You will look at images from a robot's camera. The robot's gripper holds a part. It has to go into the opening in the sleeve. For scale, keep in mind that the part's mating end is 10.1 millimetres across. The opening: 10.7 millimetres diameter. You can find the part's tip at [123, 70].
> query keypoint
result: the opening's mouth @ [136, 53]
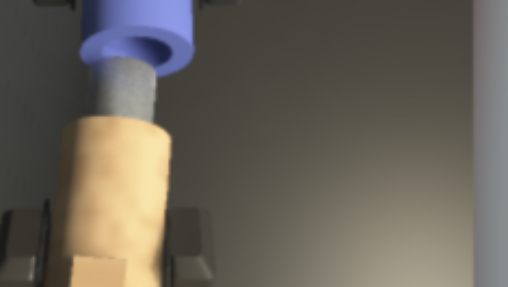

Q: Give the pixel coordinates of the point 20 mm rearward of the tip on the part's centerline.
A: [110, 198]
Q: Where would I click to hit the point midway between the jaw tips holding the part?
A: [104, 232]
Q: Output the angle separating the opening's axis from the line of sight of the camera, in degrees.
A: 62
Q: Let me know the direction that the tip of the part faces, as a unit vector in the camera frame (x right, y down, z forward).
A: [0.08, -0.87, 0.49]
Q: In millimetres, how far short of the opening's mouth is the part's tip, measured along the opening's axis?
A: 1.1 mm
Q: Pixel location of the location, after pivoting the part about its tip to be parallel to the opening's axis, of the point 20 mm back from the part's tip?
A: [122, 197]
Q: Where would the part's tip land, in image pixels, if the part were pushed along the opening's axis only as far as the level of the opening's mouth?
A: [123, 63]
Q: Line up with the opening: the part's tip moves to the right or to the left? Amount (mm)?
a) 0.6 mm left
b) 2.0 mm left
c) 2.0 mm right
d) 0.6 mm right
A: c
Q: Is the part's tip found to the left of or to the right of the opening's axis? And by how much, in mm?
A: 2.0 mm left
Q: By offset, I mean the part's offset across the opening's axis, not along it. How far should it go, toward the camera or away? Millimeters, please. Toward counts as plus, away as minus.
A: +3.3 mm
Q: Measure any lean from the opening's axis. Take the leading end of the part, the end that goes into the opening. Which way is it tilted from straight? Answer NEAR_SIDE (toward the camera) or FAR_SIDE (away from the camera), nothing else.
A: NEAR_SIDE
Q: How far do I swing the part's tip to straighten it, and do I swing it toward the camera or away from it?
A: 2°, away from the camera
